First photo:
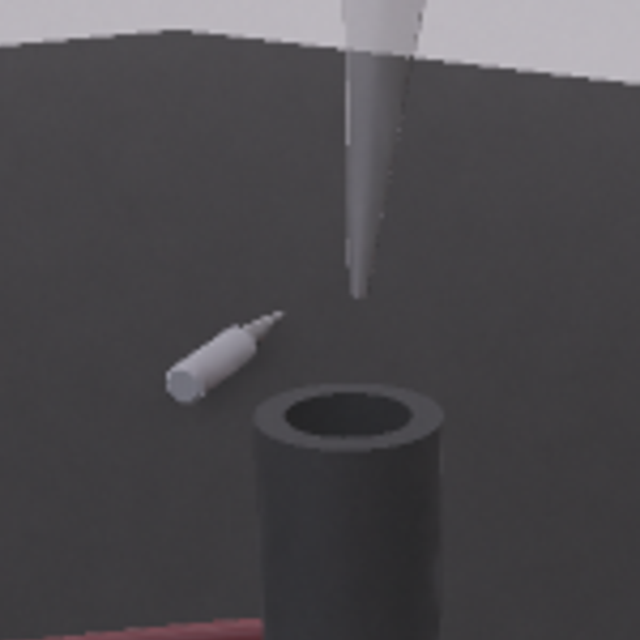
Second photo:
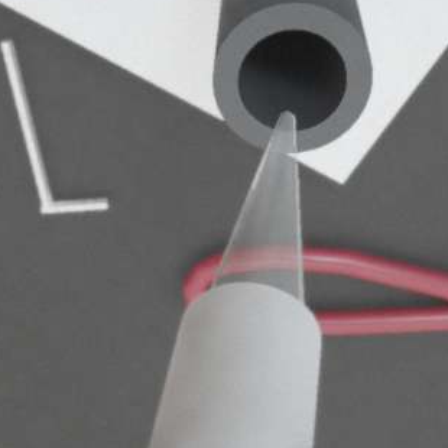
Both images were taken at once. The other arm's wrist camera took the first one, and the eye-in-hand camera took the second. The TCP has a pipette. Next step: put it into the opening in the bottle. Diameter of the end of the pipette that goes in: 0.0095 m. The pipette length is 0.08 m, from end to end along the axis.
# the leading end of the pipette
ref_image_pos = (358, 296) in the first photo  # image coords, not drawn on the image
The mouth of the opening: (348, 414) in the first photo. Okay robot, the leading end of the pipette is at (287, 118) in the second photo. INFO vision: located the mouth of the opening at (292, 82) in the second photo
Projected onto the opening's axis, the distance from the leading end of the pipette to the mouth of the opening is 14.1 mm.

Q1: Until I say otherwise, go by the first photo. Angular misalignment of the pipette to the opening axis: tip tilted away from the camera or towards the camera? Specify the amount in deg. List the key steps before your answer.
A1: If it were straight, the pipette would be seen about 74° from end-on
It's seen about 78° from end-on
Its tail end leans 78 - 74 = 4° away from the camera, so its tip points towards the camera
Answer: towards, 4 degrees

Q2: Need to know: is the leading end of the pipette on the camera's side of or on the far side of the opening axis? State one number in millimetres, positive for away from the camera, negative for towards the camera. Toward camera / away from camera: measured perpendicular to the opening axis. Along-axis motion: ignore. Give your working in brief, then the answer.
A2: The first photo: tip at (358, 296), opening at (348, 414)
The second photo: tip at (287, 118), opening at (292, 82)
Let g be the gap along the axis, d the offset away from the first photo's camera, and s the offset to the right in the first photo
s ≈ 1.2 mm
In the first photo it looks 12.7 mm out along the axis: 0.94 g + 0.35 d = 12.7
In the second photo it looks 4.1 mm out along the axis: 0.41 g + 0.9 d - 0.18 s = 4.1
Solving: g = 14.1 mm, d = -1.6 mm
Answer: -1.6

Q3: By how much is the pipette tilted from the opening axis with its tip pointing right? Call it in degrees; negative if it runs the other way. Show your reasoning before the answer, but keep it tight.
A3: Tip at (358, 296)
30 mm back along its center line: (384, 2)
If it were straight, that would be at (355, 2)
The difference has a component of 29.1 px right
At about 10.05 px/mm, that's 29.1 / 10.05 = 2.9 mm
Its tail end leans asin(2.9 / 30) = 6° that way, so its tip points left
Answer: -6
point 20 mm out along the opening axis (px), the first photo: (346, 238)
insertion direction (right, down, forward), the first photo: [-0.01, 0.92, 0.39]
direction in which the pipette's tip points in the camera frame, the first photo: [-0.10, 0.94, 0.31]
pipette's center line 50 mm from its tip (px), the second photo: (231, 444)
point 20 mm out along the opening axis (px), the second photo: (296, 154)
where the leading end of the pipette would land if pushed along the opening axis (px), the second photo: (284, 70)
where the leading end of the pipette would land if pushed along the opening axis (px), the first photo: (359, 419)
